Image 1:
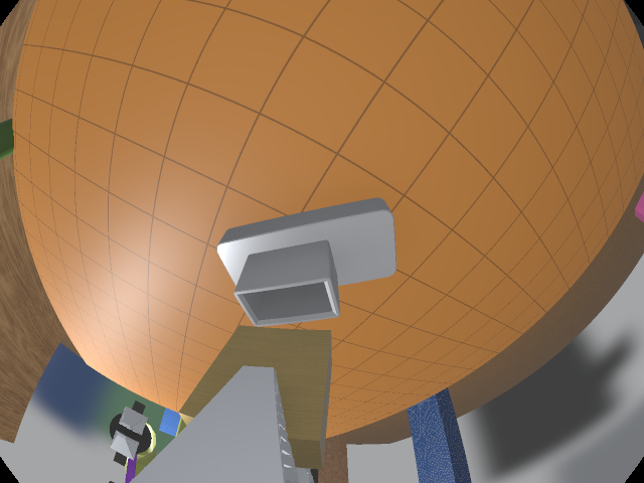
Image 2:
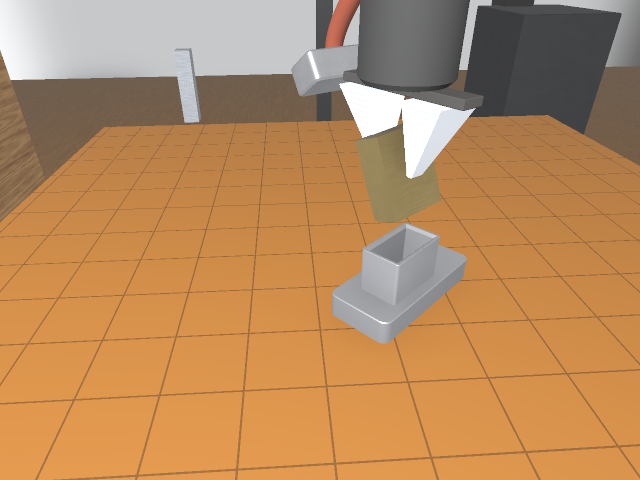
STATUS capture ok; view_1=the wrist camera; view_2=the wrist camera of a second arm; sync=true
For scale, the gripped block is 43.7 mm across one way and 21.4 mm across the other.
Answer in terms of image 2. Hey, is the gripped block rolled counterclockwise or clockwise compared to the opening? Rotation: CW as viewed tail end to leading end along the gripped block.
Clockwise
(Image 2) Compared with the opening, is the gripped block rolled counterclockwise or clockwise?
Clockwise
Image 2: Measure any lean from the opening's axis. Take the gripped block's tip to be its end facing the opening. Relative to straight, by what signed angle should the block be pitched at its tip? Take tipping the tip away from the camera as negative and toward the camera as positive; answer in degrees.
-10°
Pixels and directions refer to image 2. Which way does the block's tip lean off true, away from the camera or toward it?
Toward
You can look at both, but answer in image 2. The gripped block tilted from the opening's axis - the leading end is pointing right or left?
Right
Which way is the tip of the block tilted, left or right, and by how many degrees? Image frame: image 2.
Right, 18 degrees
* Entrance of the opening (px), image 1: (287, 306)
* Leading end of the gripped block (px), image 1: (285, 346)
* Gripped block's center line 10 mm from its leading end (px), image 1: (280, 359)
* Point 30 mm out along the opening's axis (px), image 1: (281, 353)
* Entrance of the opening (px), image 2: (402, 242)
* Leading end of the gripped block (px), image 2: (408, 210)
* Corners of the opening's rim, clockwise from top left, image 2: (369, 248), (406, 225), (433, 236), (397, 261)
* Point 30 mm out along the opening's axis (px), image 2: (406, 204)
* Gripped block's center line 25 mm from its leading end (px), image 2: (400, 175)
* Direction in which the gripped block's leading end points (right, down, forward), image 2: [0.27, 0.92, 0.29]
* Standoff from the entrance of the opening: 26 mm
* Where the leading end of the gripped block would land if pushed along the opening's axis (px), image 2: (404, 242)
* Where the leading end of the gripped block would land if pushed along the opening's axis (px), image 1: (290, 307)
